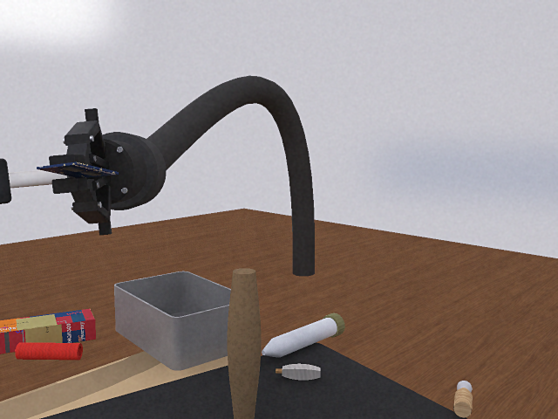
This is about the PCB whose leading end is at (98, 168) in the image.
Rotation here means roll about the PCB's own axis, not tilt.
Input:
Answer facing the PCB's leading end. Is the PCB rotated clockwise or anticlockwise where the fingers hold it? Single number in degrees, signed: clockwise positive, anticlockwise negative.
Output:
15
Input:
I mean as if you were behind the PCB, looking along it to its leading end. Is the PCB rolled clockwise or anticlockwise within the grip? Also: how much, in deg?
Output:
Anticlockwise, 15 degrees
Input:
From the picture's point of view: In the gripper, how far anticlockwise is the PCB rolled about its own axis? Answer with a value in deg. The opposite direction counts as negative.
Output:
-15
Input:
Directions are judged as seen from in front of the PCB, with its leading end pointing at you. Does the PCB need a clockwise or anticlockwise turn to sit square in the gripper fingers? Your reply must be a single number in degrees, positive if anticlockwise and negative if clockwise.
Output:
15
